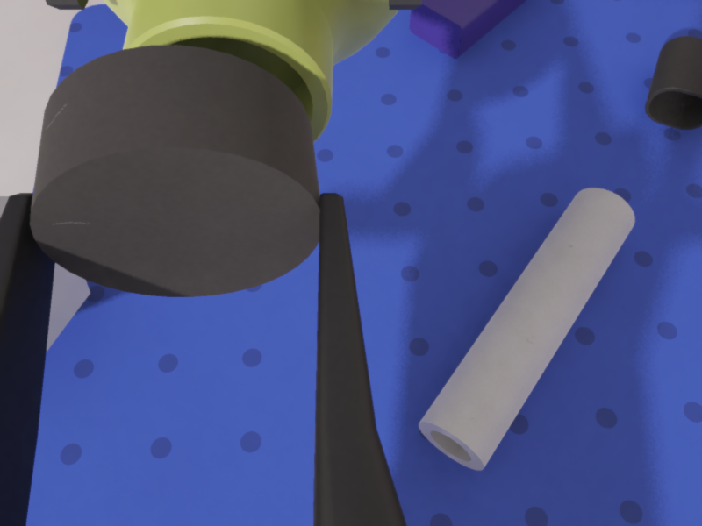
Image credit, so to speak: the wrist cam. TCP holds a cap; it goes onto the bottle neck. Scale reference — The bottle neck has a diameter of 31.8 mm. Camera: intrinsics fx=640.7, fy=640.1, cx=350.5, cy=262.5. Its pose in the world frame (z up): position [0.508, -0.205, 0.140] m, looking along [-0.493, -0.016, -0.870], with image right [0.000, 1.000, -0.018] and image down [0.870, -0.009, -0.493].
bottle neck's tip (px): (226, 105)
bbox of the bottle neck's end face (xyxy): [121, 24, 327, 166]
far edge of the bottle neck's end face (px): (216, 164)
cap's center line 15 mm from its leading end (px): (184, 230)
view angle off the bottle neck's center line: 48°
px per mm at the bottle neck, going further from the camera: 4.5
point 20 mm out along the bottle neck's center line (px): (213, 216)
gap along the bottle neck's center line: 7.2 mm
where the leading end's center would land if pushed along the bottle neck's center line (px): (190, 105)
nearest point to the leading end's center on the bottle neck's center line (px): (222, 142)
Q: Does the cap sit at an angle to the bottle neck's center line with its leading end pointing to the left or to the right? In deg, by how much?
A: left, 7°
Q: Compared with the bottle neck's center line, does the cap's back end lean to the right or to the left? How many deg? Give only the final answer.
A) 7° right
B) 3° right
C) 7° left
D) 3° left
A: A
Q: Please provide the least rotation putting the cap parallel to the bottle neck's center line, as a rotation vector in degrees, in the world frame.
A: [0, -1, -7]
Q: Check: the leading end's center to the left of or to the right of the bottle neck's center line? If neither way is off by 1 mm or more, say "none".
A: left
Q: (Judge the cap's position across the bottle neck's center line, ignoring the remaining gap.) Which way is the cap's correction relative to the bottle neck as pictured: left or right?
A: Right
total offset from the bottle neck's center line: 5.4 mm
